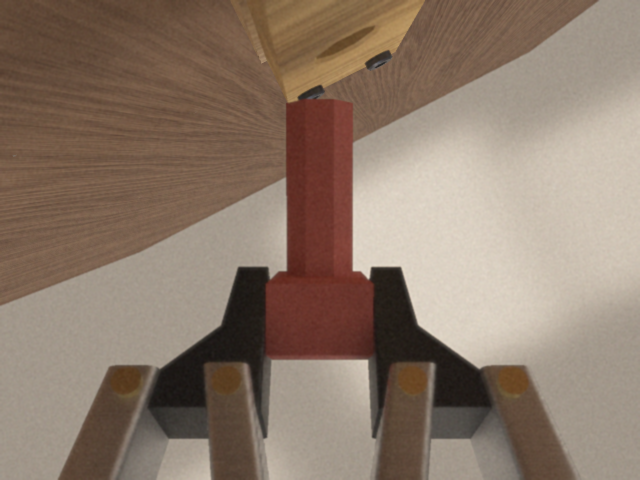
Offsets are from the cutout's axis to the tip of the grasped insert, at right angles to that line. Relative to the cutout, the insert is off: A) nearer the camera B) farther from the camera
A
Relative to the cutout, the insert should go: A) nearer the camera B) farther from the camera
B
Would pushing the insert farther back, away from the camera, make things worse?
No
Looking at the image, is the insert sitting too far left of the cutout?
Yes
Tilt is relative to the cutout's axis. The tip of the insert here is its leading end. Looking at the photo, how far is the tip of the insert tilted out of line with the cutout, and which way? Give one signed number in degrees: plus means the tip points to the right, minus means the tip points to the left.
26.1°
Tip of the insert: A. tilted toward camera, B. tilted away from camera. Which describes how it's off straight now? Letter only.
B
